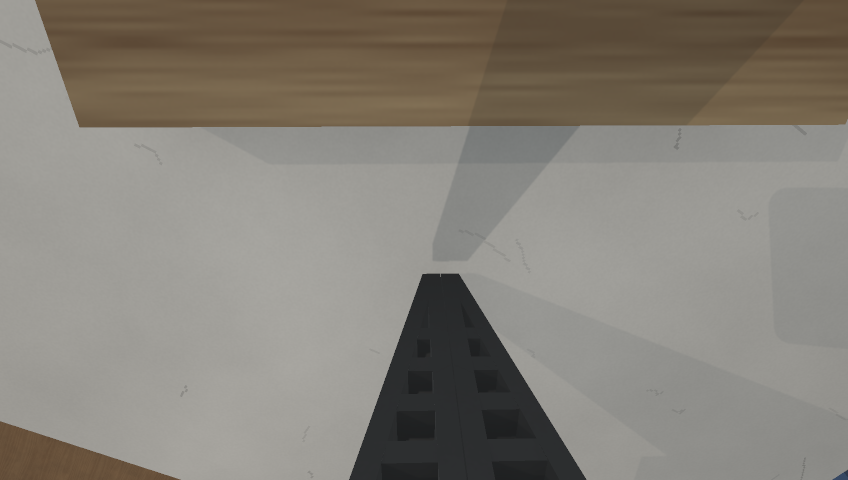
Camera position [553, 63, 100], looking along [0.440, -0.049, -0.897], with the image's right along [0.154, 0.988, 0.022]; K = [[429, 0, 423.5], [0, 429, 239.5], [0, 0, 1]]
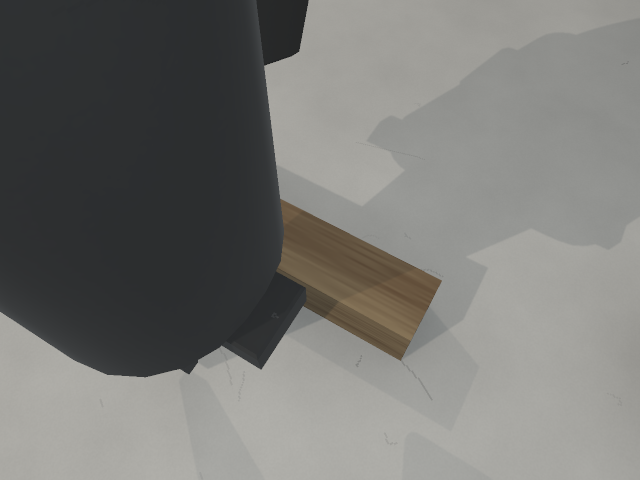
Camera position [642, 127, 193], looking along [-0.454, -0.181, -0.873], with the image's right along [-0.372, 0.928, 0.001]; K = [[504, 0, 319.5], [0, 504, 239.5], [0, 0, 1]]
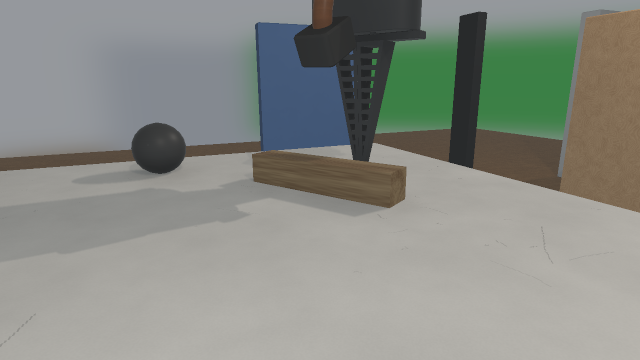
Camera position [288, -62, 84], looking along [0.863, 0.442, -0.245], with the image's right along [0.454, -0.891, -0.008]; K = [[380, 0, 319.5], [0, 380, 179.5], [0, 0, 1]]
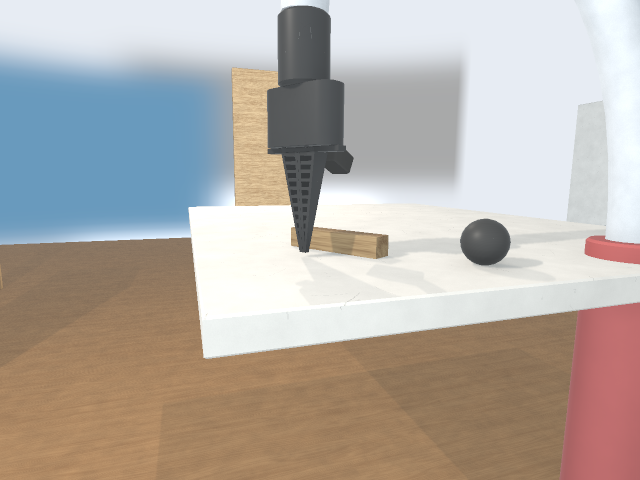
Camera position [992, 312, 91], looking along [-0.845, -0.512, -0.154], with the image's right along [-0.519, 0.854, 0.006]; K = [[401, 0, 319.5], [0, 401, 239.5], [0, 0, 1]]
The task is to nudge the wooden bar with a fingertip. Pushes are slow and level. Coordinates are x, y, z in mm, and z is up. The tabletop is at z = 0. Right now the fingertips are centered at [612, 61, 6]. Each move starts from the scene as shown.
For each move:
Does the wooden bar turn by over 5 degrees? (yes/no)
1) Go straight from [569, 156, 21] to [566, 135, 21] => no
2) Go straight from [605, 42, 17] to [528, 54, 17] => yes
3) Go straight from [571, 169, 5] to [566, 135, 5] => no
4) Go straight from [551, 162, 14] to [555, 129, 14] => no
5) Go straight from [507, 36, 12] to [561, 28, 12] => yes
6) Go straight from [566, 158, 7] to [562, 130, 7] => no
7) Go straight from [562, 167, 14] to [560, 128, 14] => no
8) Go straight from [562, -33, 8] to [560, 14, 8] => no
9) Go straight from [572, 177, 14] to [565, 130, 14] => no
